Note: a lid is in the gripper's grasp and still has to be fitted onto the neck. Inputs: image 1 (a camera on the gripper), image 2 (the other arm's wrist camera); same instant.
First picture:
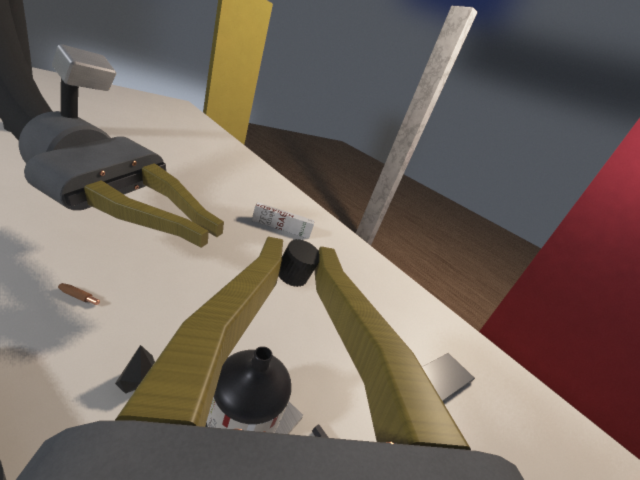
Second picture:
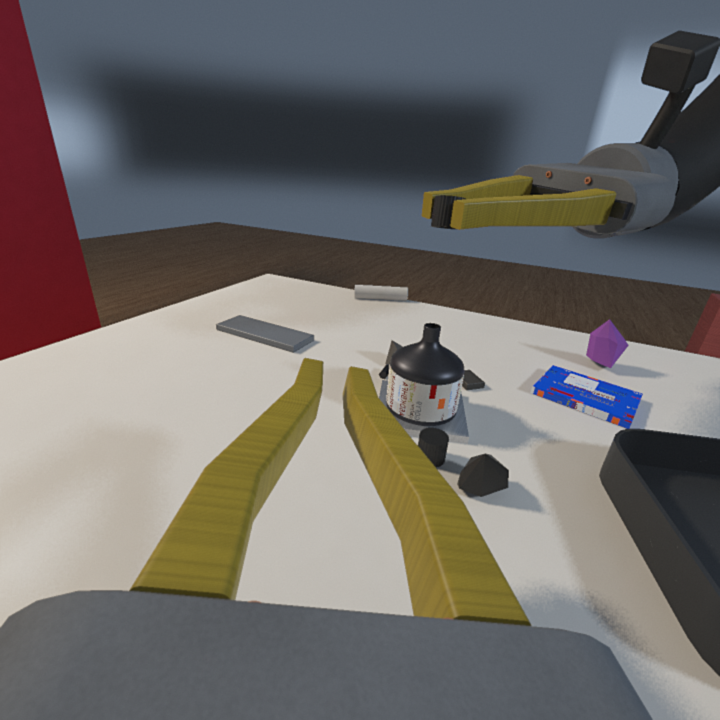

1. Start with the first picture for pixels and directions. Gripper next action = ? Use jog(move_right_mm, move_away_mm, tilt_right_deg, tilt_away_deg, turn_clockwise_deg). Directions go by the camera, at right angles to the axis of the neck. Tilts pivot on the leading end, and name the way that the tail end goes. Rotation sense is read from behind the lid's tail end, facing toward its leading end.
jog(-1.0, -0.2, -9, 7, 0)
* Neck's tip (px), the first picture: [263, 353]
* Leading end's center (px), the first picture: [292, 273]
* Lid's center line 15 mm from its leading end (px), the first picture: [302, 255]
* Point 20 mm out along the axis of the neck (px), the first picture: [270, 332]
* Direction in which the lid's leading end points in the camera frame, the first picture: [-0.43, 0.73, 0.53]
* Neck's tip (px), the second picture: [432, 325]
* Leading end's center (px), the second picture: [445, 227]
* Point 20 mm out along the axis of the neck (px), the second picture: [436, 299]
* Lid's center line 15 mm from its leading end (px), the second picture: [449, 203]
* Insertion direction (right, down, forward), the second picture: [-0.05, 0.90, 0.44]
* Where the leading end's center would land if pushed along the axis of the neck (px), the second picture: [431, 325]
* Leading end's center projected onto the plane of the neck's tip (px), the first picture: [265, 353]
